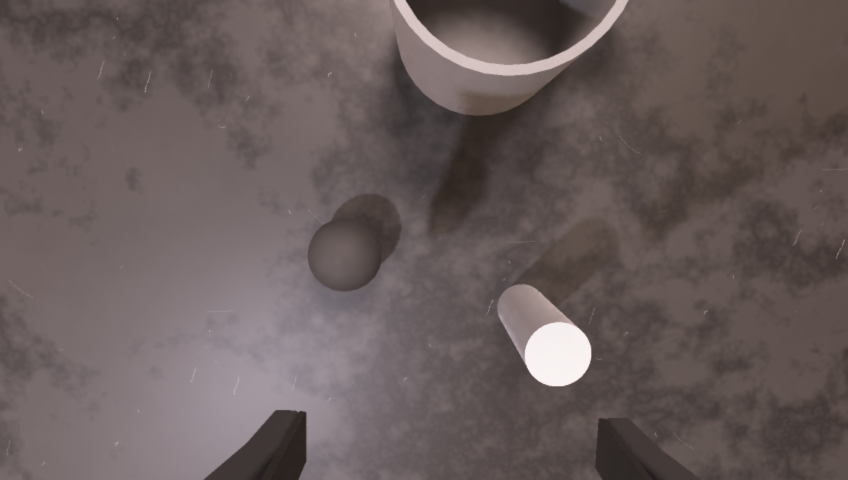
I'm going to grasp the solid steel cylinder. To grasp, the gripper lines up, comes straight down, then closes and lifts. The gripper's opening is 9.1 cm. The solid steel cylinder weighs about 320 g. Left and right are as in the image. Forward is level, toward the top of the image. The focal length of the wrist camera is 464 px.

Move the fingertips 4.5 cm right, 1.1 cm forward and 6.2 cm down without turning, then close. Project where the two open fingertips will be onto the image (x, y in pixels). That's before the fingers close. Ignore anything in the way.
(443, 338) and (648, 343)

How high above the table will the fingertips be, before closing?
5.5 cm

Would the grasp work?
Yes.

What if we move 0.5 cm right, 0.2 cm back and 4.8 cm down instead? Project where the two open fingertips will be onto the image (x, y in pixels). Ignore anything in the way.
(347, 378) and (565, 383)

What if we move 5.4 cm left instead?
(134, 435) and (423, 442)
